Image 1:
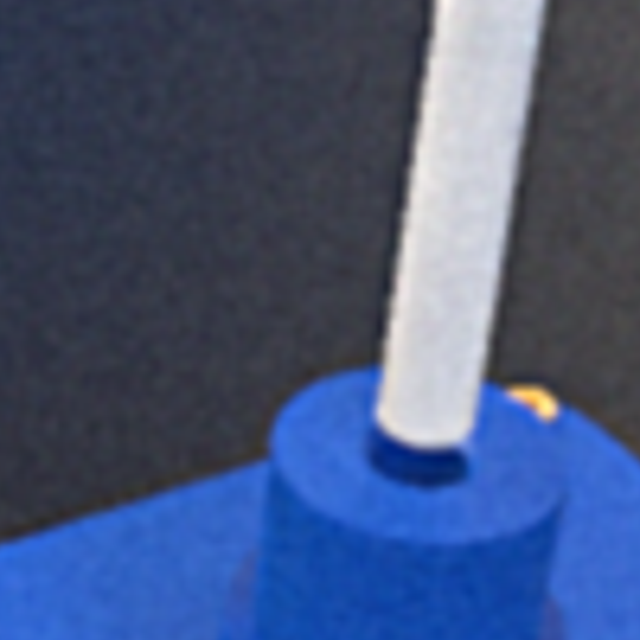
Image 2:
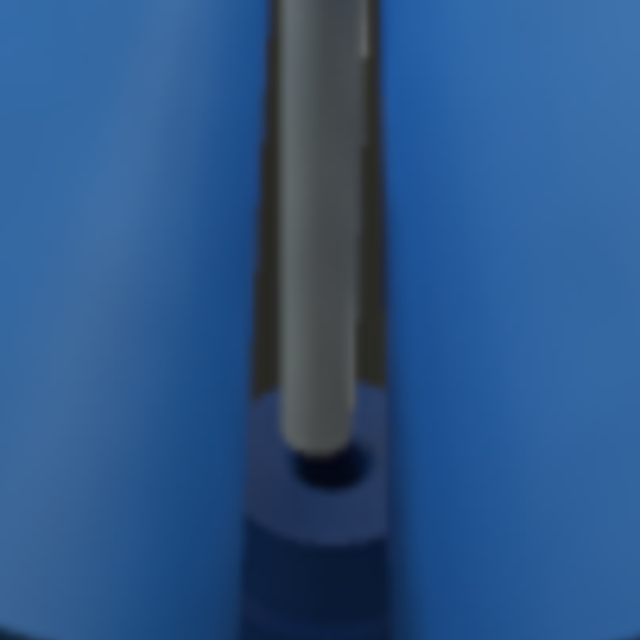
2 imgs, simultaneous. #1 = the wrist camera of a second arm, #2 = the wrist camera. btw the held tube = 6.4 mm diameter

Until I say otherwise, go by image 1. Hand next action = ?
Shift the held tube 2 mm further from the camera. Then slide it straight in.
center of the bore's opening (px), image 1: [420, 452]
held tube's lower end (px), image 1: [425, 417]
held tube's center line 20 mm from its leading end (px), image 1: [464, 169]
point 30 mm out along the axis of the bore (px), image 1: [479, 79]
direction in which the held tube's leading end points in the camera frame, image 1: [0.01, 0.79, 0.62]
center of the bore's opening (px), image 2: [331, 459]
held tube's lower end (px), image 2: [317, 427]
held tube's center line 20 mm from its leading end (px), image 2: [319, 290]
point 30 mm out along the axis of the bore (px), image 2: [336, 251]
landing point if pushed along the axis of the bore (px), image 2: [316, 452]
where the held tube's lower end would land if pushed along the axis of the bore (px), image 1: [418, 465]
